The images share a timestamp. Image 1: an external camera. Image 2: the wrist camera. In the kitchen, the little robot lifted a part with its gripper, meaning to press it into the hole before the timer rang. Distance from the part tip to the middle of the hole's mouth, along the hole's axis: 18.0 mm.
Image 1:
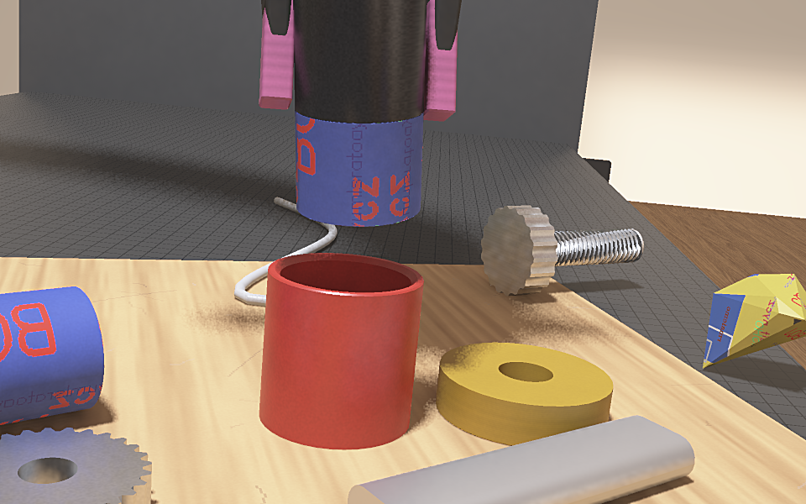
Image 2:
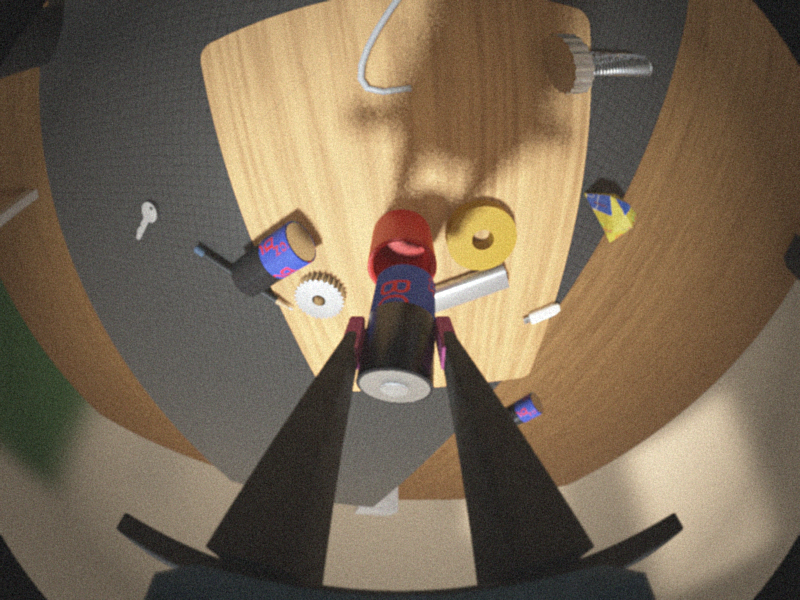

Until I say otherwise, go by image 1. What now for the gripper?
Swing the part's tail end 4.1° to the right and 6.7° away from the viewer, pivoting on its leading end. Shift the part 1.8 mm to the left. Then slide it straight in.
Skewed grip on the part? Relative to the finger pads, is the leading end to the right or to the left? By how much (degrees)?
5.1° right
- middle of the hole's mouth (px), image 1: (346, 272)
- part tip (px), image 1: (358, 207)
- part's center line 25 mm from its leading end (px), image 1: (359, 114)
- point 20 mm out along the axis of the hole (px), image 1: (352, 199)
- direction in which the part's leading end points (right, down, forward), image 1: [-0.02, 0.94, 0.35]
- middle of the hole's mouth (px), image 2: (402, 268)
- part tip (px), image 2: (405, 287)
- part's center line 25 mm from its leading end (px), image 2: (401, 322)
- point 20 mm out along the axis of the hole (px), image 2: (402, 288)
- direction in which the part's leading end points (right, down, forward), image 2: [0.09, -0.72, 0.69]
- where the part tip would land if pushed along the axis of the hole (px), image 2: (405, 268)
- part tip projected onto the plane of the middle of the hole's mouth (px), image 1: (353, 272)
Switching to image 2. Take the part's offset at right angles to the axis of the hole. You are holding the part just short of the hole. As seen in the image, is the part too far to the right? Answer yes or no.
Yes
